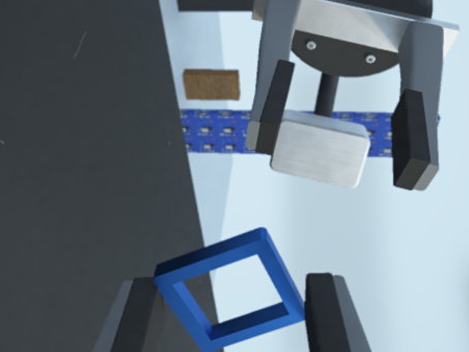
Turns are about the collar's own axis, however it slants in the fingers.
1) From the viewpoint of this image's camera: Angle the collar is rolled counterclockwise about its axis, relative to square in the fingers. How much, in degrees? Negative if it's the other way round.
21

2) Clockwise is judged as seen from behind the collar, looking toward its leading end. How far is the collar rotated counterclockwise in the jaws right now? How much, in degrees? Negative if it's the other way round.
21

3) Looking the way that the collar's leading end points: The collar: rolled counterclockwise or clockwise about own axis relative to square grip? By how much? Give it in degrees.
Counterclockwise, 21 degrees
